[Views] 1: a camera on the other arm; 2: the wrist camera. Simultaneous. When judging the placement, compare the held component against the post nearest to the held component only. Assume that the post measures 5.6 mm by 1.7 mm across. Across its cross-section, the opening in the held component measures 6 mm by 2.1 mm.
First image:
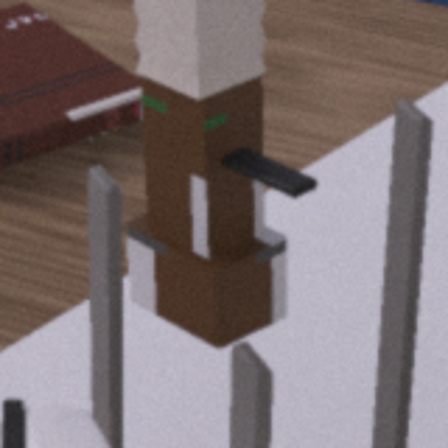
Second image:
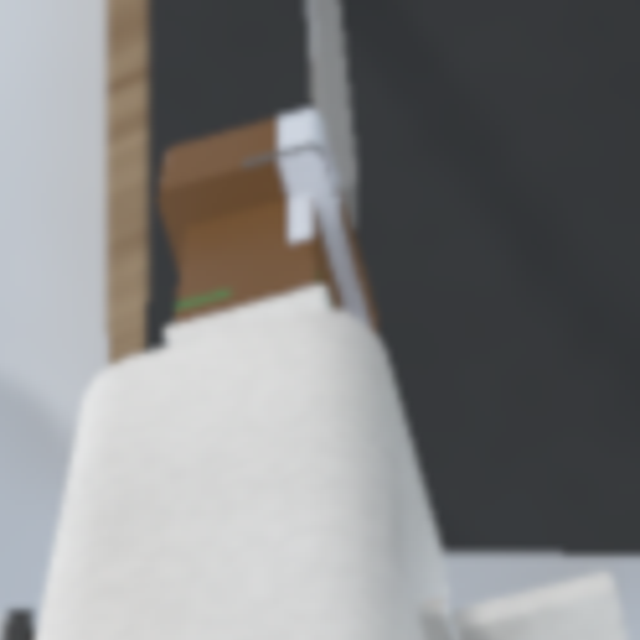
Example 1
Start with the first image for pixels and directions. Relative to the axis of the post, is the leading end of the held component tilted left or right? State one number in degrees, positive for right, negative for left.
+2.4
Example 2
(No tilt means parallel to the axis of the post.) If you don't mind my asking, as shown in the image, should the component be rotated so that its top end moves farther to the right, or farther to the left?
Its top end should move 2.4° farther to the right.
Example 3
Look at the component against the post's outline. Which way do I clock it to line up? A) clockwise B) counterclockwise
A
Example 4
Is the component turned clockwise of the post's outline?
No.
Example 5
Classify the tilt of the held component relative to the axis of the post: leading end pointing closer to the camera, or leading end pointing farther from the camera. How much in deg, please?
closer, 3.1 degrees
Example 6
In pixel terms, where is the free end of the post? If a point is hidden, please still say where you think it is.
(252, 355)
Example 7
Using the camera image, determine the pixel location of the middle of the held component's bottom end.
(208, 309)
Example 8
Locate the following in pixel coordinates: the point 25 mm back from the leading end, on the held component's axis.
(200, 60)
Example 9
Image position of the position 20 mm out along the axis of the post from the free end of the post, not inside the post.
(258, 169)
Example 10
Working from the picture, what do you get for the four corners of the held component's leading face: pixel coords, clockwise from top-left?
(127, 301), (198, 269), (290, 317), (218, 352)
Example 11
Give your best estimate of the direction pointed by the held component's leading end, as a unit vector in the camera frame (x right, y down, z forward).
[0.08, 0.86, 0.51]
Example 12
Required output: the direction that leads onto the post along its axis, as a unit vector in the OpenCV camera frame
[0.05, 0.83, 0.56]
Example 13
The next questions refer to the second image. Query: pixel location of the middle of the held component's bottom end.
(271, 236)
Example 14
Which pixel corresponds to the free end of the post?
(340, 227)
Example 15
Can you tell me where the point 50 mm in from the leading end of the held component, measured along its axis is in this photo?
(264, 625)
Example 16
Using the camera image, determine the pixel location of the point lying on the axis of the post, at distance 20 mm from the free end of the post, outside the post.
(352, 368)
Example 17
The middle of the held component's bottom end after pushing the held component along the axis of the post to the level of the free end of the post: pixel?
(271, 202)
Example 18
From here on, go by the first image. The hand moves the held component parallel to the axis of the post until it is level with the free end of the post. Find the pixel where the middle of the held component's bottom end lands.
(207, 357)
